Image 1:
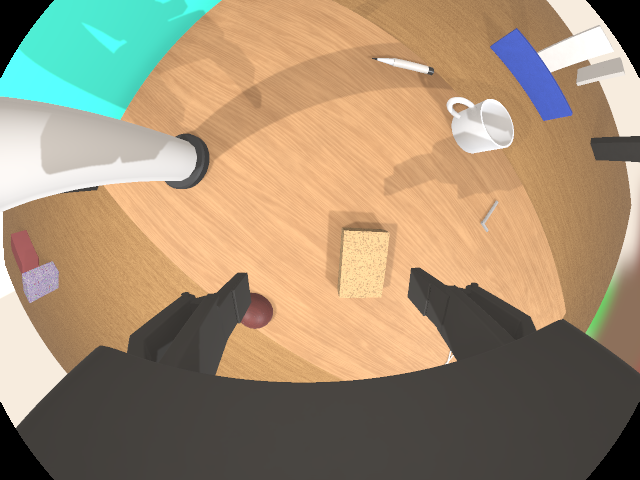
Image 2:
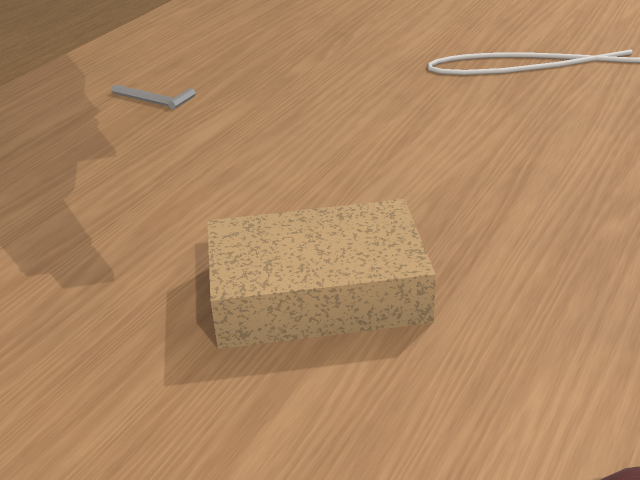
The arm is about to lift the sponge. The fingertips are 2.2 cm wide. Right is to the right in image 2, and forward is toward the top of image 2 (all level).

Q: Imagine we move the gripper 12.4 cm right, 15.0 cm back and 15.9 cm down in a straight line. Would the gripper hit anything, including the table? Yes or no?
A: No
